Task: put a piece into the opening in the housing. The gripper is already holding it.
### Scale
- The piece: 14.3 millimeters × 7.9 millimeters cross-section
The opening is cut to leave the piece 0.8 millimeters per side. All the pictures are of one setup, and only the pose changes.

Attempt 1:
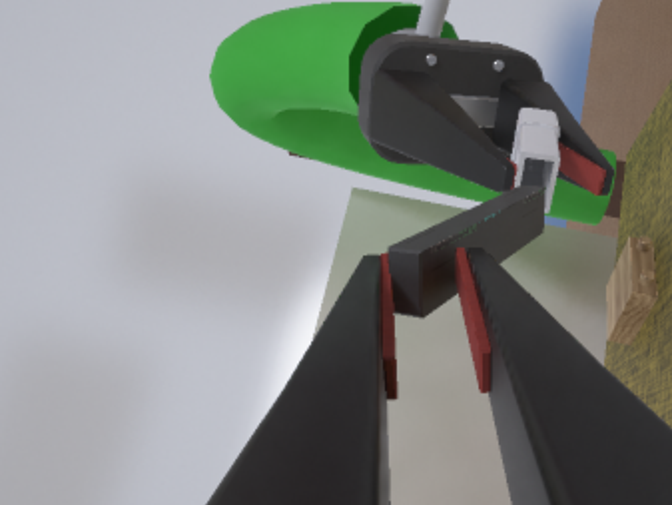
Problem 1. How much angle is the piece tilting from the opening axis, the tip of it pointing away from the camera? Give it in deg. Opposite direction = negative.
8
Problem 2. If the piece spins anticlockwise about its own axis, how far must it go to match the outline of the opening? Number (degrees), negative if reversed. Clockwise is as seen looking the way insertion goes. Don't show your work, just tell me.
-9
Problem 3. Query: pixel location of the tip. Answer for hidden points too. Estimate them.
(533, 208)
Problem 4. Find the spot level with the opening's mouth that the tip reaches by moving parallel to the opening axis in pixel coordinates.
(532, 193)
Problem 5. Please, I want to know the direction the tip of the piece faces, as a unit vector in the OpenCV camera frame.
[0.45, -0.30, 0.84]

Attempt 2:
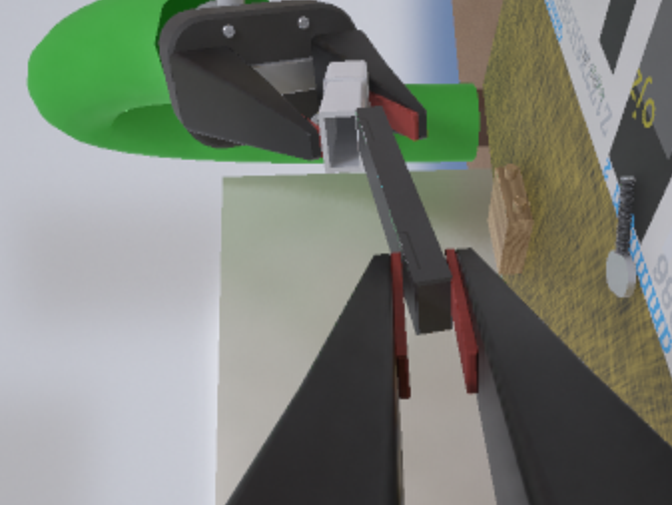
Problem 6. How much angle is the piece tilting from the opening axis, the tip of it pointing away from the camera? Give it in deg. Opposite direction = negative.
-8
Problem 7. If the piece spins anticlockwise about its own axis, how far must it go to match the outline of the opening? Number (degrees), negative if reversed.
0
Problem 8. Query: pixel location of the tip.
(370, 128)
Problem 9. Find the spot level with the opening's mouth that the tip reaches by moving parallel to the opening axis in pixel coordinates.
(370, 124)
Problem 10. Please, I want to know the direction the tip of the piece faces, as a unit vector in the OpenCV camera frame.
[-0.21, -0.62, 0.75]

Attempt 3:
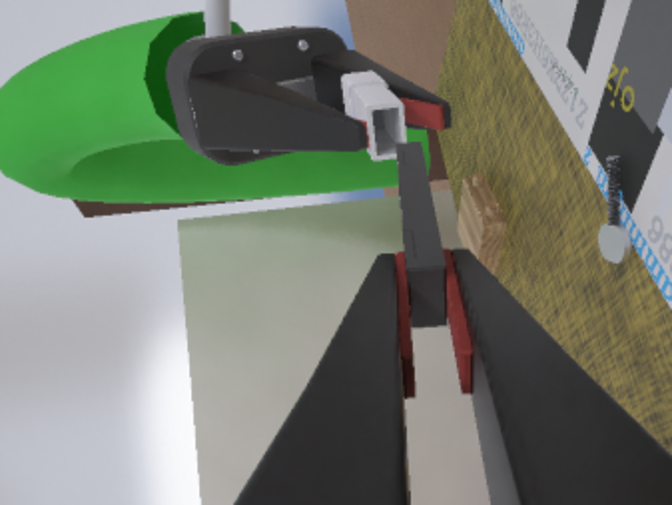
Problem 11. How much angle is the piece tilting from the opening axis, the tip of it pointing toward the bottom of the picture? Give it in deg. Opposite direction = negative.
-4
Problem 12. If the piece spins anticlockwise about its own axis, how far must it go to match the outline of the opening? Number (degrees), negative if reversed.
2
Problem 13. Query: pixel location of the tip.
(409, 164)
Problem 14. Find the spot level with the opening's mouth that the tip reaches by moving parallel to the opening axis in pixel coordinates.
(393, 142)
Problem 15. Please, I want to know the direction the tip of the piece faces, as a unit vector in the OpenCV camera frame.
[-0.06, -0.50, 0.87]

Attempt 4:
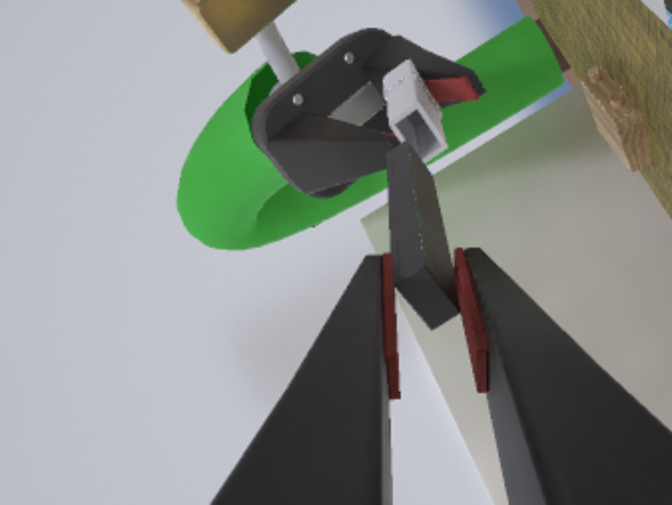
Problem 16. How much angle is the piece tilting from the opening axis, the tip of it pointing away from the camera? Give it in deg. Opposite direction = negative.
0
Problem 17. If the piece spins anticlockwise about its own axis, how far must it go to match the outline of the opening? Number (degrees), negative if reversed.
-1
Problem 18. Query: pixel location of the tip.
(409, 164)
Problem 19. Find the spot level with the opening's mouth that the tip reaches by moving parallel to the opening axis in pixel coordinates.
(406, 138)
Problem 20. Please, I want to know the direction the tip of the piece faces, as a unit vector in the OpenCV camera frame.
[-0.06, -0.50, 0.87]
